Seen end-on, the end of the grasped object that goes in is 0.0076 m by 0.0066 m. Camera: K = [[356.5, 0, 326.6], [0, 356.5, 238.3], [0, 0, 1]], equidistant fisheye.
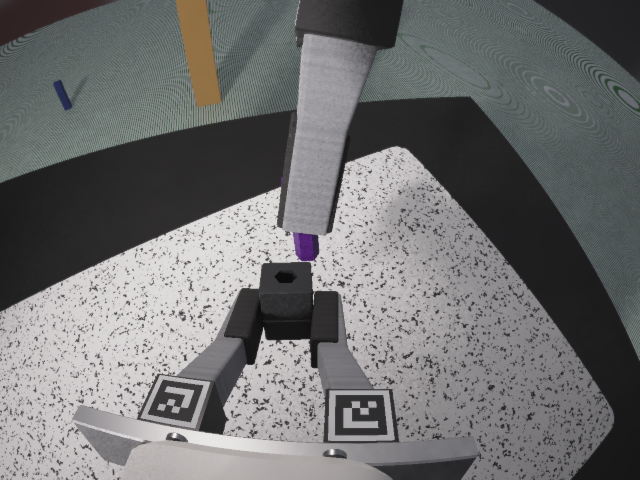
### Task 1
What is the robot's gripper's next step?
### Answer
Tilt the grasped object's tail end 4 deg right and 6 deg away from the camera, pivoting on its tip. Shift the grasped object 7.4 mm left. Then slide it straight in.
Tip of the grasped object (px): (307, 254)
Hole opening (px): (285, 276)
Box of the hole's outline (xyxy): [274, 269, 297, 283]
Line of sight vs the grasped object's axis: 48 deg
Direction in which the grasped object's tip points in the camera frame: [0.05, 0.76, 0.64]
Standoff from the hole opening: 8.9 mm
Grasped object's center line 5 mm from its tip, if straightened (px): (307, 241)
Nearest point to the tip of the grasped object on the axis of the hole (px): (284, 254)
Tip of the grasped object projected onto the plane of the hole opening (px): (308, 275)
